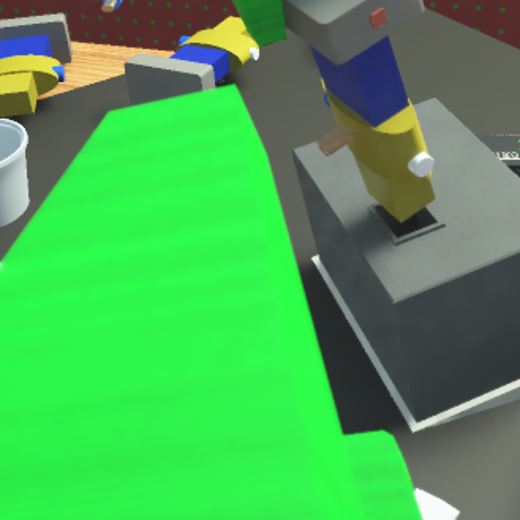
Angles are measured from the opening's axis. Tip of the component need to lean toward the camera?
Yes

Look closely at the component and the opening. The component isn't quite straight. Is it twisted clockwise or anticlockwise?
anticlockwise

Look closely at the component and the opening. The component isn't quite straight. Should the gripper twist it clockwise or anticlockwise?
clockwise

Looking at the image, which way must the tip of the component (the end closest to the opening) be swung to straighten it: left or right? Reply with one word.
left
